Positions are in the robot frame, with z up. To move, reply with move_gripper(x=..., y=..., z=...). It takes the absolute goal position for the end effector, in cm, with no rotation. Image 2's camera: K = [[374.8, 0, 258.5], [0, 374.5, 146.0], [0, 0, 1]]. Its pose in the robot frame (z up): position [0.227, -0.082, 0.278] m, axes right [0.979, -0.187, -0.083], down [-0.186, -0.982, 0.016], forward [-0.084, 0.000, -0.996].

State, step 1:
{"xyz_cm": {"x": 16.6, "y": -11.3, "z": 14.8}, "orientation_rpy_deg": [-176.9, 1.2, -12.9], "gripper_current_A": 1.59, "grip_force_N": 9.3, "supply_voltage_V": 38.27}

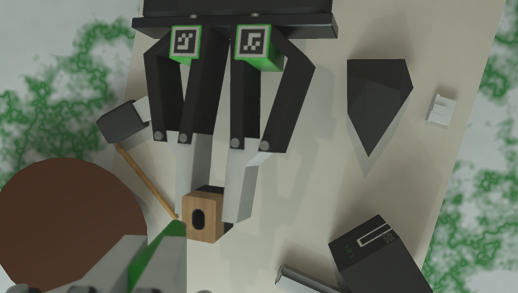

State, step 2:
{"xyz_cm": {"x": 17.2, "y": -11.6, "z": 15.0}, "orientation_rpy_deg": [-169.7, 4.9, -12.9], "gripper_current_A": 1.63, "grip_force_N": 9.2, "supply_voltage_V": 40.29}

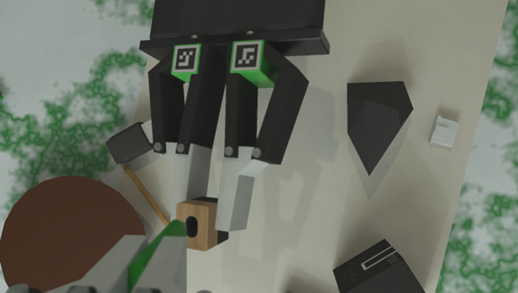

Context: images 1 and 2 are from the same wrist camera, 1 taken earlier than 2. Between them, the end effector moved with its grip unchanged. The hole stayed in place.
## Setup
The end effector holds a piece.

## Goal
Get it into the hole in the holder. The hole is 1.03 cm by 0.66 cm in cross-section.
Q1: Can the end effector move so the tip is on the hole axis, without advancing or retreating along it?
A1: move_gripper(x=17.1, y=-11.6, z=15.0)

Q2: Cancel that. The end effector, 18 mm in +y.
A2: move_gripper(x=17.2, y=-9.8, z=15.0)
